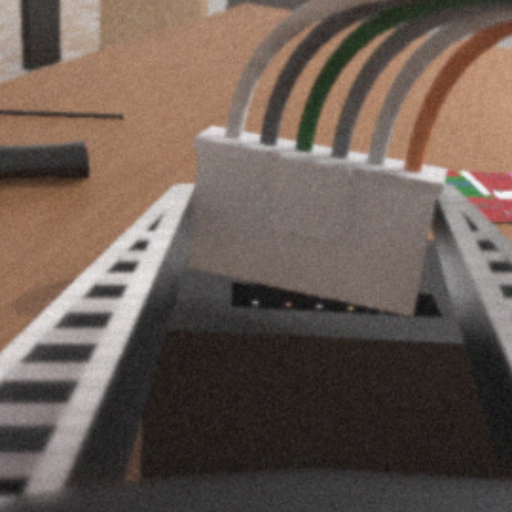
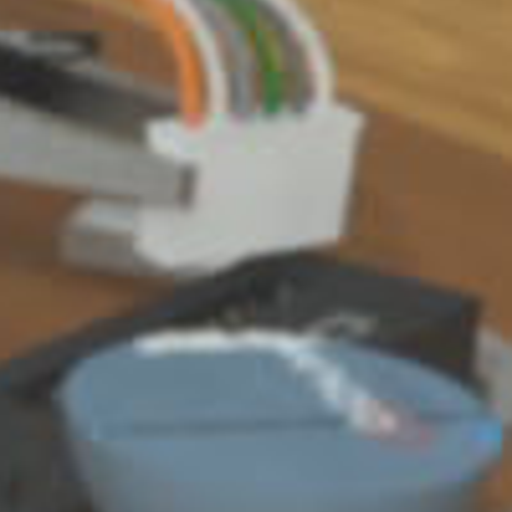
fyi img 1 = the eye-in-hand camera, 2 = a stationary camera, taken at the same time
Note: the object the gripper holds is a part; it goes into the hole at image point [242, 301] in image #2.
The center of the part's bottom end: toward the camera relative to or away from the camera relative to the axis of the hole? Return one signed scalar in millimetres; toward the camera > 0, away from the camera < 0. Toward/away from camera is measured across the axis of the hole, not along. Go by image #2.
-10

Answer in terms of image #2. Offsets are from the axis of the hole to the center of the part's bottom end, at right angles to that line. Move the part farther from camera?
No

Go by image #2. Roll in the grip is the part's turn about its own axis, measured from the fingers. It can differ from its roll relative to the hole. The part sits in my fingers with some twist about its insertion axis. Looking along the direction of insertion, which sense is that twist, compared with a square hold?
Clockwise

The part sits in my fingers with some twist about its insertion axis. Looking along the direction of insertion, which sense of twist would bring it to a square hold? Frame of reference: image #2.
Counterclockwise

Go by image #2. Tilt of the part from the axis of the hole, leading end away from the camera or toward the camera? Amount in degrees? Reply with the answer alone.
away, 3°

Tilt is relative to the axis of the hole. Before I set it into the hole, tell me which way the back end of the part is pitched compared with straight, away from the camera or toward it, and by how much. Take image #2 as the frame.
Toward the camera by 3°

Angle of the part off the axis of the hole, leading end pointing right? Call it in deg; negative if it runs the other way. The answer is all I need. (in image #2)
-3

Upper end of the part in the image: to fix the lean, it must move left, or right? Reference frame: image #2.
left

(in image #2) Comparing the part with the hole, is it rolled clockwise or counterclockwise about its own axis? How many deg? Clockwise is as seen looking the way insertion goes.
clockwise, 19°

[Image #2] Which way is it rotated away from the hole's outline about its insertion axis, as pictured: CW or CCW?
CW

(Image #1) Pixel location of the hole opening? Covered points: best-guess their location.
(336, 300)

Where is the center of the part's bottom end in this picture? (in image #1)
(303, 282)

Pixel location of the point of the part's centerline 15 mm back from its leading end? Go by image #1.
(314, 201)

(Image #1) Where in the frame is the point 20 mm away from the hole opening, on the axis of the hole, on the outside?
(352, 202)

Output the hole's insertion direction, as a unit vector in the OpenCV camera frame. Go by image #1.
[-0.13, 0.91, 0.41]

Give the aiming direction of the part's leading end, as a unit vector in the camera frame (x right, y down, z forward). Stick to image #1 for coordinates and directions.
[-0.13, 0.93, 0.34]

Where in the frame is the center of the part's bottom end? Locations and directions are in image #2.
(238, 246)

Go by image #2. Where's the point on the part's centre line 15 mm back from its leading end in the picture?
(250, 165)

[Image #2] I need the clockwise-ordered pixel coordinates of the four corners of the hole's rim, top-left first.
(159, 322), (278, 270), (321, 281), (204, 335)

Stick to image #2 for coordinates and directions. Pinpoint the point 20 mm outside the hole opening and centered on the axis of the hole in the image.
(252, 190)

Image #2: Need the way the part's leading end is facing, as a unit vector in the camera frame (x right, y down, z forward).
[-0.09, 0.94, 0.33]

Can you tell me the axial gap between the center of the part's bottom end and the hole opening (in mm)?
7 mm

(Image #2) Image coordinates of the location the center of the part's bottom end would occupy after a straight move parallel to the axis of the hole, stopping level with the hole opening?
(235, 282)

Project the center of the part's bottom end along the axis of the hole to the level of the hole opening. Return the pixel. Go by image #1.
(298, 315)
